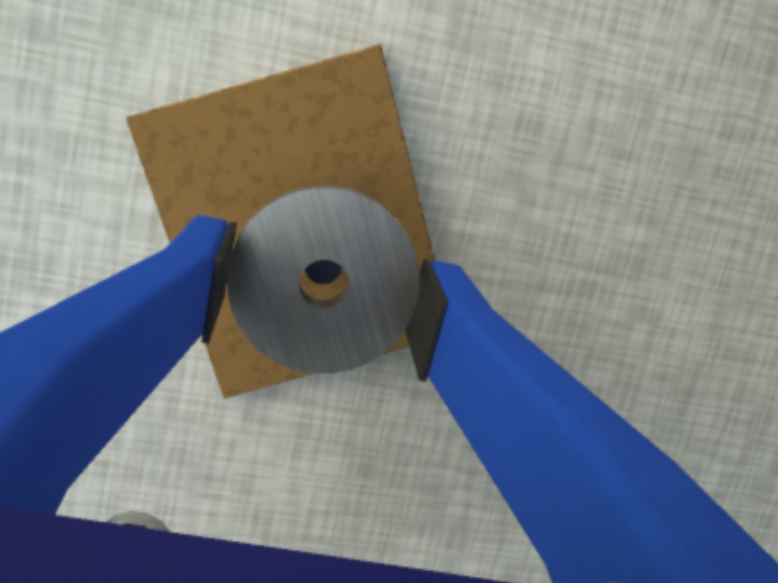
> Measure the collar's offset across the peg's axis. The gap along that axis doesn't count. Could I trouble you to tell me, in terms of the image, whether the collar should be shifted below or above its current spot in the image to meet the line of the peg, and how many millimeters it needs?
Above, 0.6 mm
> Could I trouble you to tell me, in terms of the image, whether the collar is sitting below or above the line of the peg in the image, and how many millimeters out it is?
Below, 0.6 mm
